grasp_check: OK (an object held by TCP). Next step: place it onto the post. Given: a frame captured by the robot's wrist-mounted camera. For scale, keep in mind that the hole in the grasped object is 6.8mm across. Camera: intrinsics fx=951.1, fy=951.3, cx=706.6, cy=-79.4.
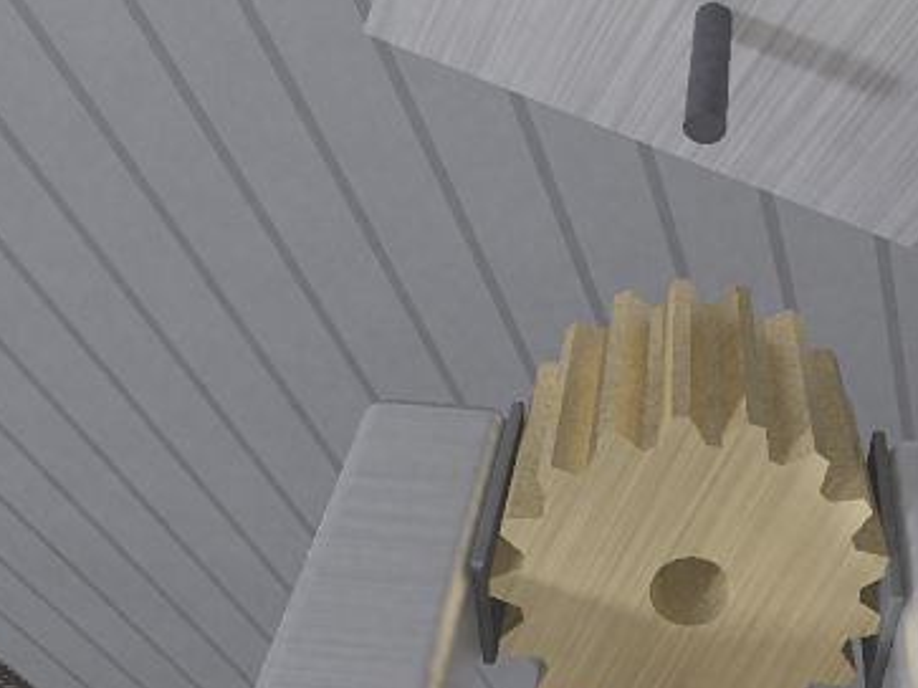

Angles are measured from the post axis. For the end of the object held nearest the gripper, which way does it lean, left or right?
right

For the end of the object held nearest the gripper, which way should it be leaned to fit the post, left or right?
left

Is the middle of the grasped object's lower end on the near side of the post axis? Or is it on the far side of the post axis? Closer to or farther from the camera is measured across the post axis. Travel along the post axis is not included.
near side

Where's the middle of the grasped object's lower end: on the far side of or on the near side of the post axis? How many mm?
near side, 7 mm

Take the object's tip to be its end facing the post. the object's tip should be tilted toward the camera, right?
yes

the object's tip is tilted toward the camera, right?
no
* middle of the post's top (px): (704, 128)
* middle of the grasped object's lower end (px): (690, 425)
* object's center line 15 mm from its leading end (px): (690, 553)
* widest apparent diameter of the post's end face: 44 px
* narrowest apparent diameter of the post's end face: 32 px
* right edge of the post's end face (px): (726, 130)
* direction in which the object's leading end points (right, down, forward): [-0.02, -0.21, 0.98]
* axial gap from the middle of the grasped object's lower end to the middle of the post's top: 50 mm
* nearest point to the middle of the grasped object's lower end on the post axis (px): (677, 463)
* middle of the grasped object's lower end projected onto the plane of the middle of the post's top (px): (714, 92)
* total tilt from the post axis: 20°
